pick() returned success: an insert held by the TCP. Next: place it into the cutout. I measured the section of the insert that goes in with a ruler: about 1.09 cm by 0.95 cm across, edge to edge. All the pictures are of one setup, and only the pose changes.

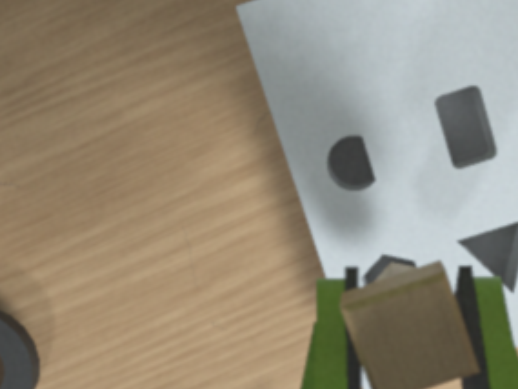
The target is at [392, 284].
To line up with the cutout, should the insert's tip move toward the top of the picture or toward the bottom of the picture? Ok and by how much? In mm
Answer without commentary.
down, 1.0 mm

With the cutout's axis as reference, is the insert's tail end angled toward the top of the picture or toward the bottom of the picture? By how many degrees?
0°

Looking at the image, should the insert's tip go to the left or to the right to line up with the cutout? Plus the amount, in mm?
left, 1.1 mm

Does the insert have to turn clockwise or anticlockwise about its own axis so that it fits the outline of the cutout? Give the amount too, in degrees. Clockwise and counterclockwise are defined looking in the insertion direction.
clockwise, 2°
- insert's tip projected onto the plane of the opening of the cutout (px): [398, 279]

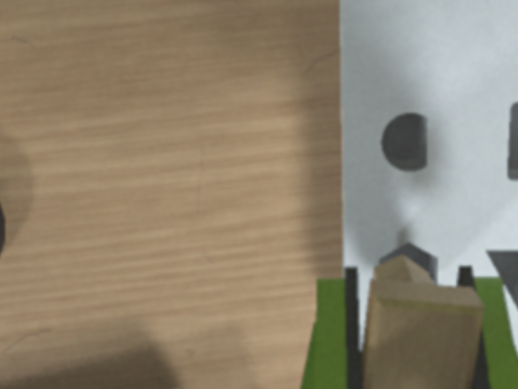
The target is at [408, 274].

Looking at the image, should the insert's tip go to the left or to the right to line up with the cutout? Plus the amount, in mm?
right, 2.2 mm

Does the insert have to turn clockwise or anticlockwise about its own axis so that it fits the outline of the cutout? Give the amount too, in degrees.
anticlockwise, 7°
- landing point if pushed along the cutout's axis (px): [396, 277]

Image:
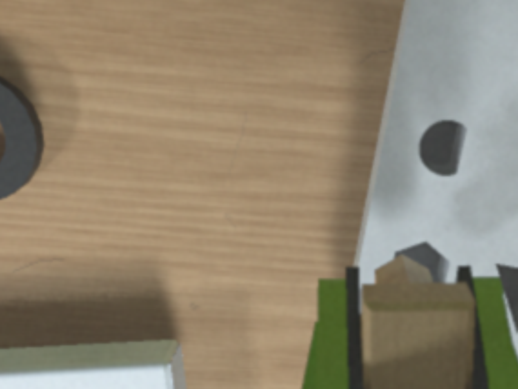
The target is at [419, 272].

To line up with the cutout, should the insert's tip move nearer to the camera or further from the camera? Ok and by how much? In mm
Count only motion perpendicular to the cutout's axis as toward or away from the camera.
further, 2.1 mm

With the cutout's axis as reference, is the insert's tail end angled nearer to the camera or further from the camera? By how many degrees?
0°

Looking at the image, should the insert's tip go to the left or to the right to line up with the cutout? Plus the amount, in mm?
right, 3.7 mm

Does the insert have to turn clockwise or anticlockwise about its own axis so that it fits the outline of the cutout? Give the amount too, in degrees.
clockwise, 11°
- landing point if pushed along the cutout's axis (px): [397, 266]

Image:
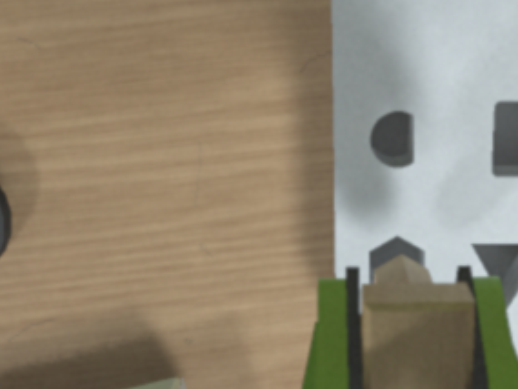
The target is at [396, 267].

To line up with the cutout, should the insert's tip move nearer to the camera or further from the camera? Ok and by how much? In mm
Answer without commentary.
0.0 mm

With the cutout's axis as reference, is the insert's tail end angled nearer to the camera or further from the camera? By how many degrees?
0°

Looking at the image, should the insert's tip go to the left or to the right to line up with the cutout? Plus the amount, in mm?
0.0 mm

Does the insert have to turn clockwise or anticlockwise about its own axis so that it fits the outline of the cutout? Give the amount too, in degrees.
0°
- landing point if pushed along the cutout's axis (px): [396, 267]

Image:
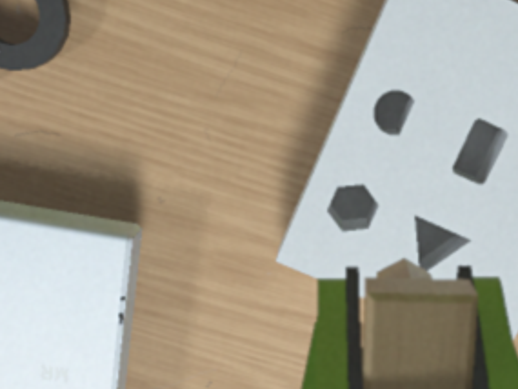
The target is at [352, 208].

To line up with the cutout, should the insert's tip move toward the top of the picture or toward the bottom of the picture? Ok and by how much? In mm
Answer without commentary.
up, 3.5 mm

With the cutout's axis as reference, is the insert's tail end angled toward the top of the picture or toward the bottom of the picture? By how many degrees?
up, 2°

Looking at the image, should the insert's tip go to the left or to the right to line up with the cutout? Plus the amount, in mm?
left, 7.6 mm

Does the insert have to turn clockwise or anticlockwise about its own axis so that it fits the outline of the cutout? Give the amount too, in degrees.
clockwise, 22°
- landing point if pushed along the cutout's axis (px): [385, 222]

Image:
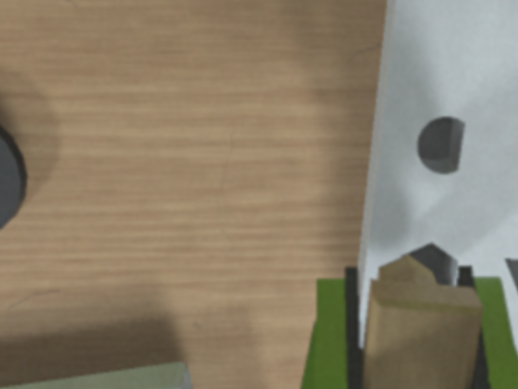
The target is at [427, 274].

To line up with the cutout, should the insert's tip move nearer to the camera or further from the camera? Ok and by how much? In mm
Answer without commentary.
further, 2.1 mm

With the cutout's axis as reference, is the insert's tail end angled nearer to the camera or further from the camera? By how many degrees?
nearer, 2°

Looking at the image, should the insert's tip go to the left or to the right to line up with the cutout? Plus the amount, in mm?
right, 4.6 mm

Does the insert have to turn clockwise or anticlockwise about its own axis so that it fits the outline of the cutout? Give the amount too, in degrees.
0°
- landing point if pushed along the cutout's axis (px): [399, 272]

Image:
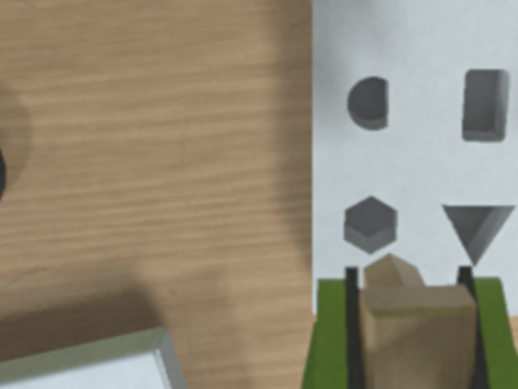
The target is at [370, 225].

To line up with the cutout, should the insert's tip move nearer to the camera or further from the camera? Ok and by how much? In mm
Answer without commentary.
nearer, 4.2 mm

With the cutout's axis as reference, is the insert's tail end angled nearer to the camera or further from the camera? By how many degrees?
further, 1°

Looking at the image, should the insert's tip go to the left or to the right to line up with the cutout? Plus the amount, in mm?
left, 1.7 mm

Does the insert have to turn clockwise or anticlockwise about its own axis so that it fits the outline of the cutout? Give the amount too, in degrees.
clockwise, 1°
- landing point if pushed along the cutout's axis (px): [382, 244]

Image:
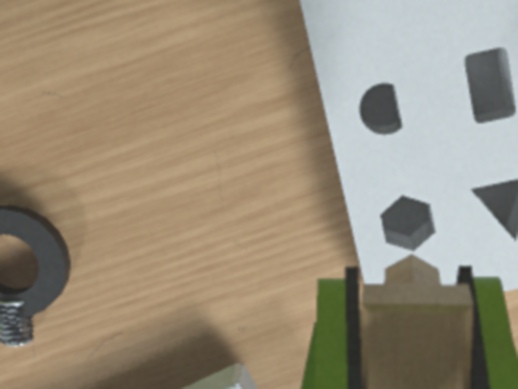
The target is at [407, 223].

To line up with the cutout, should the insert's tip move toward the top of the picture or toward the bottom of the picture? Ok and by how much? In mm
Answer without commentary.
up, 3.6 mm

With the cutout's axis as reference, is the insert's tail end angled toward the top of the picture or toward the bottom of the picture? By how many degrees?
down, 1°

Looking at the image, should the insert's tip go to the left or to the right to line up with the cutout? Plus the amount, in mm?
right, 1.4 mm

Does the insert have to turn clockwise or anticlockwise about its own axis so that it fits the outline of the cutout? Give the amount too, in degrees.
anticlockwise, 12°
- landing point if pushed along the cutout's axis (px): [401, 240]
